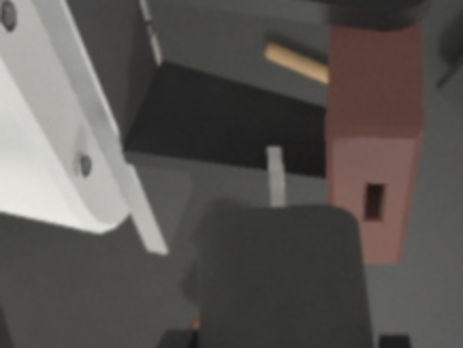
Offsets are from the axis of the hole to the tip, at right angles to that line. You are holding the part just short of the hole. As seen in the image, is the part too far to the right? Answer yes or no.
No

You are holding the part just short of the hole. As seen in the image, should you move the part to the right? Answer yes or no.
Yes

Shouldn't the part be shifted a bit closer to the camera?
No

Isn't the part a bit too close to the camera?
Yes

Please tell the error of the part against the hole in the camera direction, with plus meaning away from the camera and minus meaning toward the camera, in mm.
-10.9 mm

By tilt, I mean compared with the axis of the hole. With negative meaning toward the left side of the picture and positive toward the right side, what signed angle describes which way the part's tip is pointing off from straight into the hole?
-7°

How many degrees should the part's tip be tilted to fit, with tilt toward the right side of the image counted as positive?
7°
